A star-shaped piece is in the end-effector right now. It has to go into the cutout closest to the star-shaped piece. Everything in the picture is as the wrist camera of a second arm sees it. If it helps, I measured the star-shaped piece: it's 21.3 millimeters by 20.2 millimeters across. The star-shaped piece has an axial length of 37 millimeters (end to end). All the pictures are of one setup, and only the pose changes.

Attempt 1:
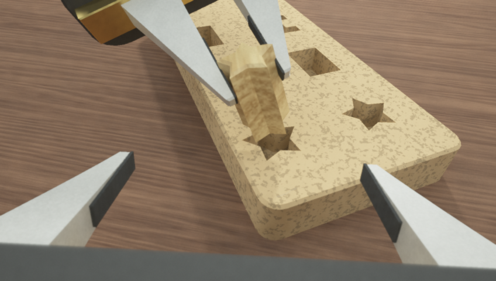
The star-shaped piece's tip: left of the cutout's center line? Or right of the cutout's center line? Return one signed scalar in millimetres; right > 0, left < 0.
-3

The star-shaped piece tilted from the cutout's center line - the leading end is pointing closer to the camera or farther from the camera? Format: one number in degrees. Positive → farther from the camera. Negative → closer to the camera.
7.6

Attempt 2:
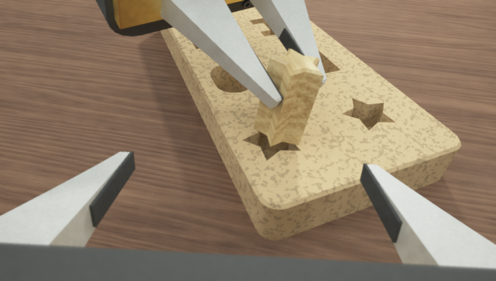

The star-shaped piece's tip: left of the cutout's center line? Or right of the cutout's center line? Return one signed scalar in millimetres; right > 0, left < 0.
2

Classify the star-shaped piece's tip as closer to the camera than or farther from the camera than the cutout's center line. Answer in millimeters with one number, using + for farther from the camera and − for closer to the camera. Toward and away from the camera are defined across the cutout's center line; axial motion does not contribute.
1

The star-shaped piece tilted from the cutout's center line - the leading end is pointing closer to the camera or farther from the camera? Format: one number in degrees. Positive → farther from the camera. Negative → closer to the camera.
-2.4

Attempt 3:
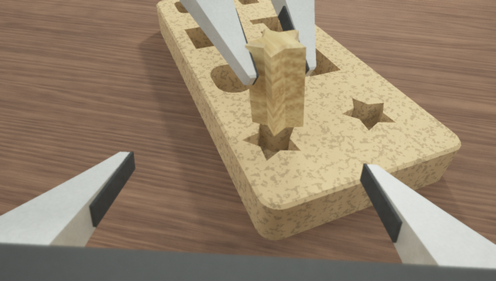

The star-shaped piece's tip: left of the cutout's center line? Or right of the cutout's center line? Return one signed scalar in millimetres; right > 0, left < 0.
2

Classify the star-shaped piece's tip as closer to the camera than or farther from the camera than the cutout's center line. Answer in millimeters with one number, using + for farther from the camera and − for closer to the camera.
-2

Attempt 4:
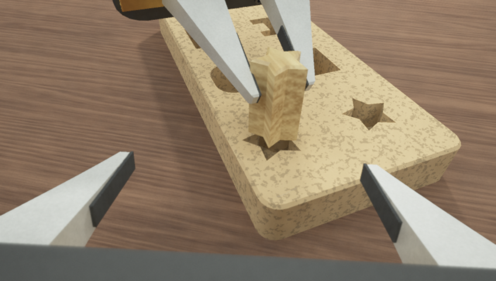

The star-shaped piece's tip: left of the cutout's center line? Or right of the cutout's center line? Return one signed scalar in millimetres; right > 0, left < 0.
0

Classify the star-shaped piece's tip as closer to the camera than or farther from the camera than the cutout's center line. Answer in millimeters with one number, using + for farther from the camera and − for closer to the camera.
0

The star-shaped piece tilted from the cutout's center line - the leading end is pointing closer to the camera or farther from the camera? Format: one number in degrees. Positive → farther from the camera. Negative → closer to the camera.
0.0

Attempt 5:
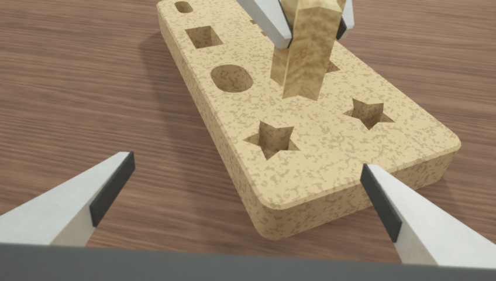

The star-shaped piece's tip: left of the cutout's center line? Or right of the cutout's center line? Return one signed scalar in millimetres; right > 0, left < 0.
7

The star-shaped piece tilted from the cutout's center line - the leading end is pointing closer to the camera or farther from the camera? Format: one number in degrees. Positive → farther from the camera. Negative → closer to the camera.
4.7

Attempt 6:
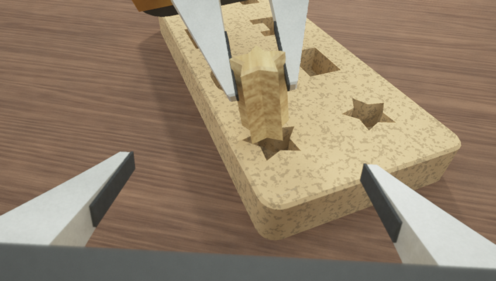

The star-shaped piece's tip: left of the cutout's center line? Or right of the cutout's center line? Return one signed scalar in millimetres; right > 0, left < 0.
-3

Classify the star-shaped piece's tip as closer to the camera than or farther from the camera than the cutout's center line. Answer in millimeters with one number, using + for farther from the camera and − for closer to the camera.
2

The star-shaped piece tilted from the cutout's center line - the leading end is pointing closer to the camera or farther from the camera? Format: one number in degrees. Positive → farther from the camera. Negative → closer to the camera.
3.5

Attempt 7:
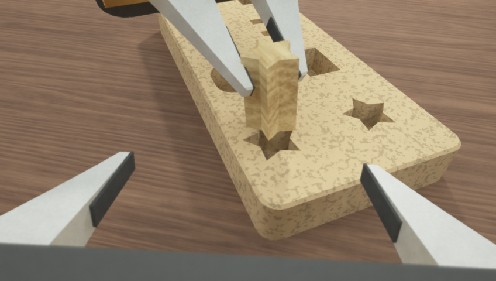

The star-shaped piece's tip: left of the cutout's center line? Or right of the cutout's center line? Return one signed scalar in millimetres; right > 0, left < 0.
-1

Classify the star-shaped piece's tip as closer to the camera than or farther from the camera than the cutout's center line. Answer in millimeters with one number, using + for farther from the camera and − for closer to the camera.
2

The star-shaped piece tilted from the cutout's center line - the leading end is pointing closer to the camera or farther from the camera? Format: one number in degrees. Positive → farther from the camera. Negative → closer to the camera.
2.3

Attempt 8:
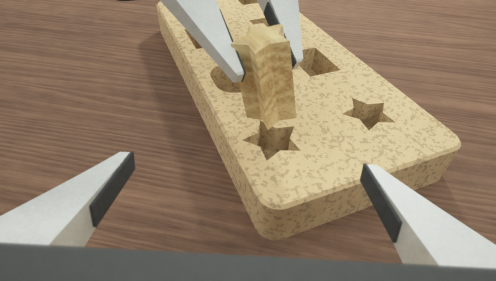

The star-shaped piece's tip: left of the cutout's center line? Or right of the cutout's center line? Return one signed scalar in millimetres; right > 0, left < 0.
-1

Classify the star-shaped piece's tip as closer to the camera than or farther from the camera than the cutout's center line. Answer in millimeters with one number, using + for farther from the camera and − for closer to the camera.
2

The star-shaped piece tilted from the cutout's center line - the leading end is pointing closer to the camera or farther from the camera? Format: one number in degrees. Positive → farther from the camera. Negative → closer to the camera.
1.9
